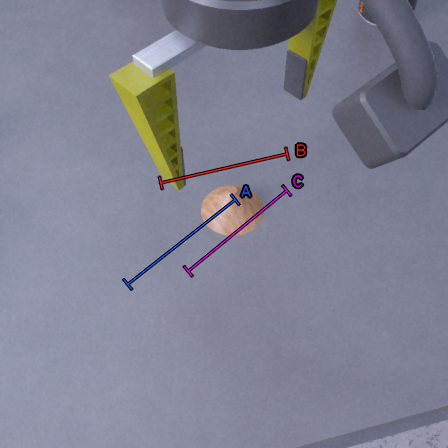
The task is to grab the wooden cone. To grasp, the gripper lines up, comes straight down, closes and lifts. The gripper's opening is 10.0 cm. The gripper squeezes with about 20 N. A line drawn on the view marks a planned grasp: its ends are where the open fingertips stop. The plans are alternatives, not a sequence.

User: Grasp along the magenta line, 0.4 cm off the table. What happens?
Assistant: It slips out as the fingers close.

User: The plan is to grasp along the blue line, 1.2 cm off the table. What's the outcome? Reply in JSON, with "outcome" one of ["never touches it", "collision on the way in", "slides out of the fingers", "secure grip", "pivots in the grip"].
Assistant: {"outcome": "collision on the way in"}
